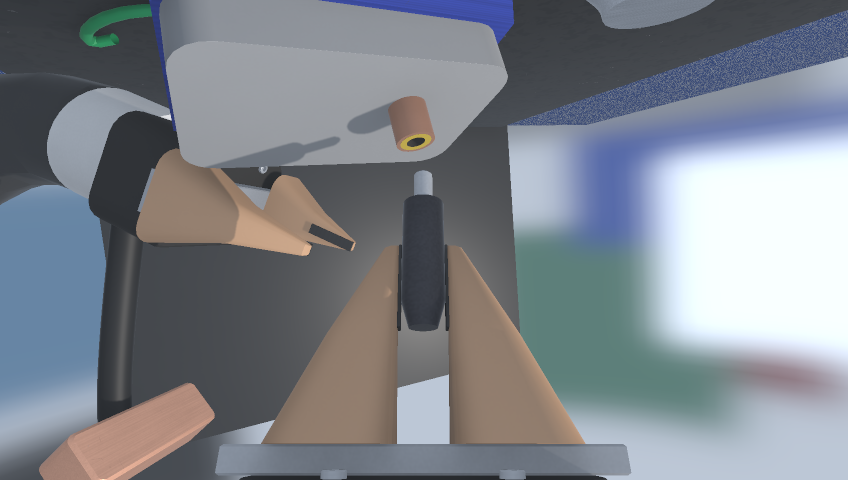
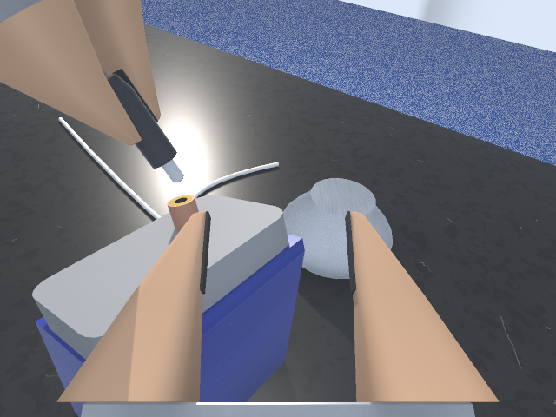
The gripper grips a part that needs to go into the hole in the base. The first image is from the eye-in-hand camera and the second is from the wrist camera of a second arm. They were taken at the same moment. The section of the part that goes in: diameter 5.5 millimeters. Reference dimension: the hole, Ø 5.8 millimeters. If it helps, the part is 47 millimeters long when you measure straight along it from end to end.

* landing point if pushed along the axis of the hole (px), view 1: [415, 145]
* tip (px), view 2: [179, 180]
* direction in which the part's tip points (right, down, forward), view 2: [0.43, 0.73, 0.52]
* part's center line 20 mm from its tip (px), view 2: [151, 141]
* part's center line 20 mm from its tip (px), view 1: [423, 232]
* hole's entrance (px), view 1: [415, 142]
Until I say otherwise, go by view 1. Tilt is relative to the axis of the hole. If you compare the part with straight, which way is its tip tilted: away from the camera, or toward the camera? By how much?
Away from the camera, 14 degrees
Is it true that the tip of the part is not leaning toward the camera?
Yes
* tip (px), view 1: [423, 173]
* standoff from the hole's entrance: 9 mm
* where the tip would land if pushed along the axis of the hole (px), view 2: [185, 200]
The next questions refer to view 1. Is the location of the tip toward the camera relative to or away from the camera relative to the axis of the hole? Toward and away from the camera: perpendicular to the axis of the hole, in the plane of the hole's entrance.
away
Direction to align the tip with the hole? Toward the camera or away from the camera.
toward
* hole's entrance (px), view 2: [180, 200]
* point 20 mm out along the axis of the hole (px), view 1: [431, 203]
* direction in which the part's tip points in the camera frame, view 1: [0.00, -0.90, 0.43]
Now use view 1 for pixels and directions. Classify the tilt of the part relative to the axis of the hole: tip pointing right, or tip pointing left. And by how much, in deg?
12° right
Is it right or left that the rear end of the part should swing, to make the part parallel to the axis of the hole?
right
